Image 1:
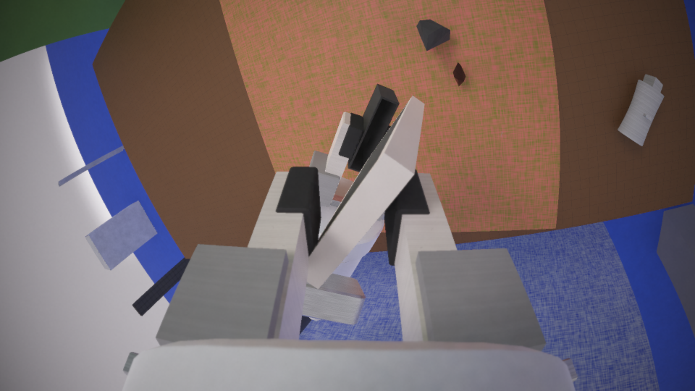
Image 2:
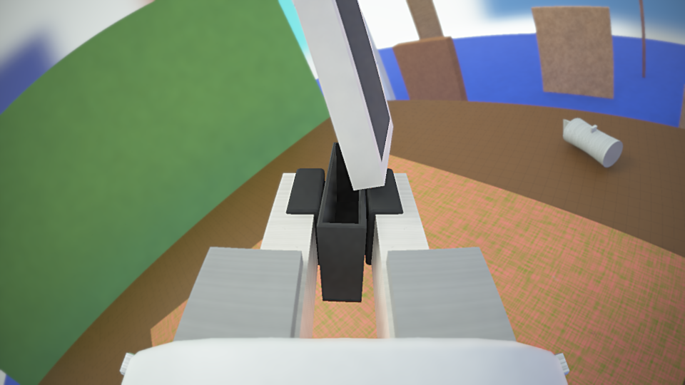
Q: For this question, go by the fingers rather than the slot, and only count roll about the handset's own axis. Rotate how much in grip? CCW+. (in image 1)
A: +31°

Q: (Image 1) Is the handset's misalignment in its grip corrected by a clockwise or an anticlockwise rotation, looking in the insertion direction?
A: Anticlockwise

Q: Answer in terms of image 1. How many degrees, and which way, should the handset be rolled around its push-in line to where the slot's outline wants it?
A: 9° counterclockwise.

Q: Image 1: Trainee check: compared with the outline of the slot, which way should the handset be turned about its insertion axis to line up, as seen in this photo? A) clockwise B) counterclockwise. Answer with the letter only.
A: B

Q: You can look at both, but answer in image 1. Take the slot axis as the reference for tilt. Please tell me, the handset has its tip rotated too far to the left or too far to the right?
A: Too far to the right.

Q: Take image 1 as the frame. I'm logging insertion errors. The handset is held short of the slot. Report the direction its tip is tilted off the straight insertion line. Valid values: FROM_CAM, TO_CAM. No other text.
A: FROM_CAM

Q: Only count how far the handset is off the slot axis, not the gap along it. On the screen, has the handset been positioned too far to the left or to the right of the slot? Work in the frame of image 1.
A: It has been positioned too far to the right.

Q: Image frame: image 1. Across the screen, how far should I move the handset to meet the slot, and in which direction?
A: 14.7 mm to the left

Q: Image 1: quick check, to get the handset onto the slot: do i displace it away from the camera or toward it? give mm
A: away from the camera, 1.8 mm

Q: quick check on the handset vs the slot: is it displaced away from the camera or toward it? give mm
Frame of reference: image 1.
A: toward the camera, 1.8 mm

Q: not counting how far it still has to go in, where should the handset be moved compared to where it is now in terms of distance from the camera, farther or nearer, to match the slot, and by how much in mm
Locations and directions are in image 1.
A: farther, 1.8 mm
